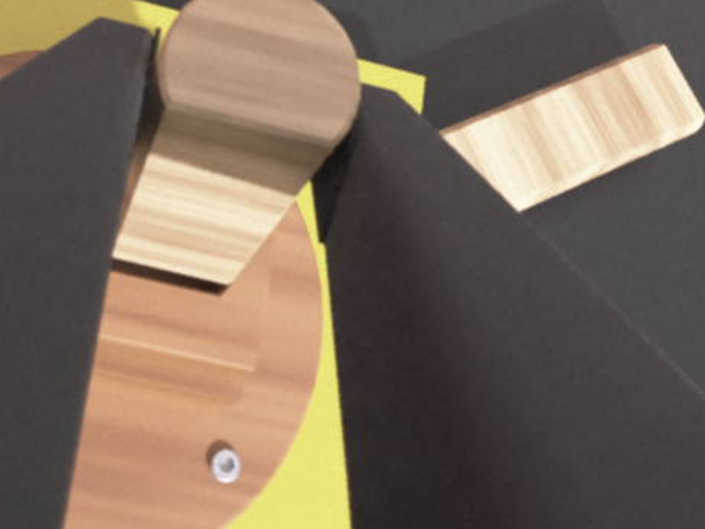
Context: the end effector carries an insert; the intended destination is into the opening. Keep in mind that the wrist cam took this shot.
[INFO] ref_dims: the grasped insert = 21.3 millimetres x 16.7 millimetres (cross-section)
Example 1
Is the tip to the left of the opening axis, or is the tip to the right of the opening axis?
right
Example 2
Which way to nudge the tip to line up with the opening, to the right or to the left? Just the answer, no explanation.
left
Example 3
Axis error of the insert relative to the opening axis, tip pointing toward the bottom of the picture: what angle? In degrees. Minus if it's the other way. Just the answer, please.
1
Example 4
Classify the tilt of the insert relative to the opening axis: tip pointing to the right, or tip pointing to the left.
right
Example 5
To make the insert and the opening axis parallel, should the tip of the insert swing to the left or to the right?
left
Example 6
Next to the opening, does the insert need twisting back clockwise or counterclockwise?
counterclockwise
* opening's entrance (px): (169, 237)
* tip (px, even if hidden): (178, 231)
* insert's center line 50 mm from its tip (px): (238, 116)
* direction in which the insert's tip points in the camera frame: [-0.17, 0.42, 0.89]
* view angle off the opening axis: 18 degrees
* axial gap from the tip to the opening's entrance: 0.002 m
